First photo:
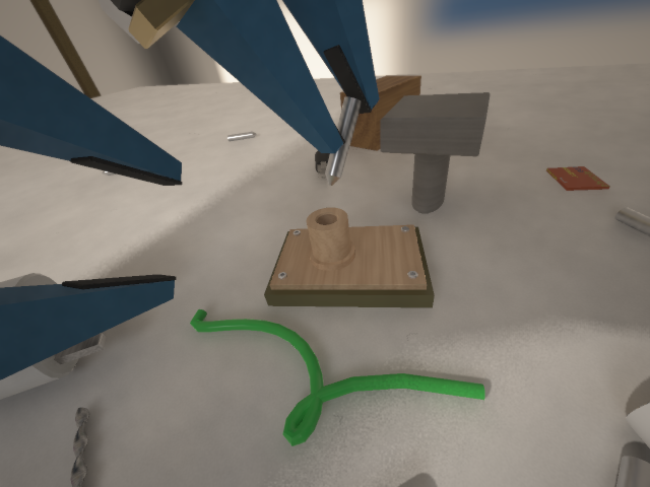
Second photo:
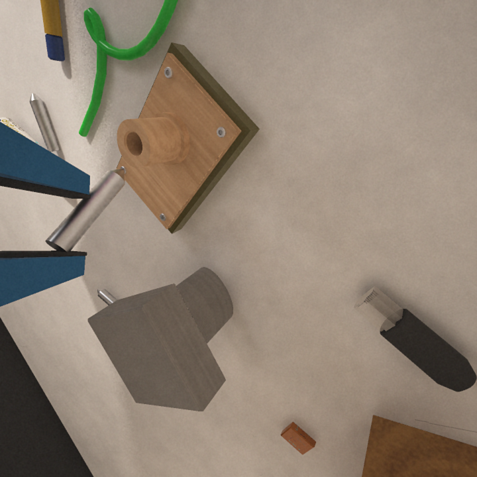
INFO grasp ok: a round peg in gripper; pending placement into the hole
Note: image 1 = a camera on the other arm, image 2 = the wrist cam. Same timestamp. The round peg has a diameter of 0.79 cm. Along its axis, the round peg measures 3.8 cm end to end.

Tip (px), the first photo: [330, 185]
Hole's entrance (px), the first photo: [326, 218]
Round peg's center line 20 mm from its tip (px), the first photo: [341, 142]
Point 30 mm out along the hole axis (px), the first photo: [318, 158]
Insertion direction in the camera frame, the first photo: [0.13, 0.78, 0.61]
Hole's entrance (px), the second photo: [133, 144]
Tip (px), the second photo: [122, 170]
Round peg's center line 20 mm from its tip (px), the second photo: [91, 207]
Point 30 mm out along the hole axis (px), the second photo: [65, 154]
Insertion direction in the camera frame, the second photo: [0.51, -0.36, 0.78]
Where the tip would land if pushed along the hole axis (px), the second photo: [146, 165]
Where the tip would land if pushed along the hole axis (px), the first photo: [333, 207]
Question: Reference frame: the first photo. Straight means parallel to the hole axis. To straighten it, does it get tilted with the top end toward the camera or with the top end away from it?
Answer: Top toward
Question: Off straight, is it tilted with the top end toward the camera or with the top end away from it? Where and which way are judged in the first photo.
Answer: Top away
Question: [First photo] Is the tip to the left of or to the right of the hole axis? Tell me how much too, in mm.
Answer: 3.9 mm right
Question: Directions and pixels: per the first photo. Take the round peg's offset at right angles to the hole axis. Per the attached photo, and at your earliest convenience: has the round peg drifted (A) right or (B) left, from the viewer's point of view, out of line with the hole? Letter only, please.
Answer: A
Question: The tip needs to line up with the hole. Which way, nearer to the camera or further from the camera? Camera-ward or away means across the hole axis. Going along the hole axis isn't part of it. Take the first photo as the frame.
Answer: Nearer
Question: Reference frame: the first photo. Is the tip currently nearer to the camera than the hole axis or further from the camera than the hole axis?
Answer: Further
